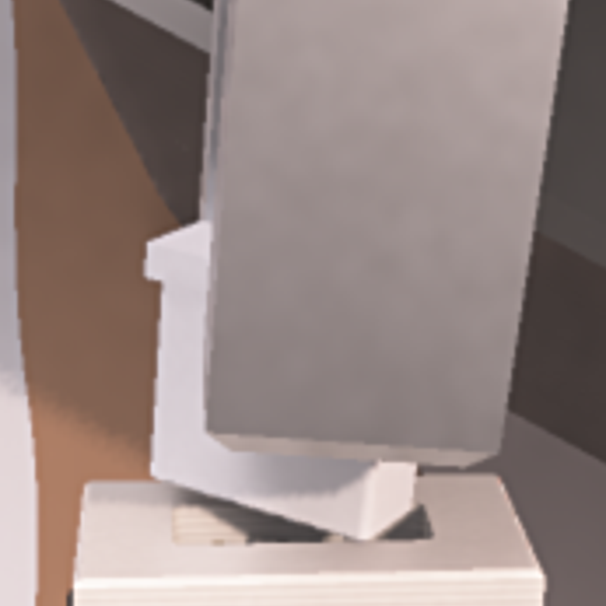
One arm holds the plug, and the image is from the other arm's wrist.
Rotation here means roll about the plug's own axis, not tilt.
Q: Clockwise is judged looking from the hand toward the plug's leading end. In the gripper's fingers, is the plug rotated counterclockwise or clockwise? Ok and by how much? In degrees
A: Clockwise, 31.6 degrees
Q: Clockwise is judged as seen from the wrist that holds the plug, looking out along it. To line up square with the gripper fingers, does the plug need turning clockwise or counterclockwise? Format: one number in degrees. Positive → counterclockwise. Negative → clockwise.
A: 31.6
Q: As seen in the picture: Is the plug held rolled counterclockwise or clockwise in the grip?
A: Clockwise
